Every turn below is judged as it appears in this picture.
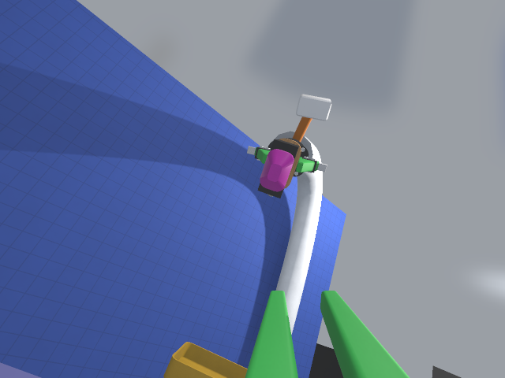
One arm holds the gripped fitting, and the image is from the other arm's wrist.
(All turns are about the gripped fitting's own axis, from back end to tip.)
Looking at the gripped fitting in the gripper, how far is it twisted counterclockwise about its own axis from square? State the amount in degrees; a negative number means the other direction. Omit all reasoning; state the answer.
-4.8
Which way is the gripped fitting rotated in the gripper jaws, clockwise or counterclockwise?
Clockwise
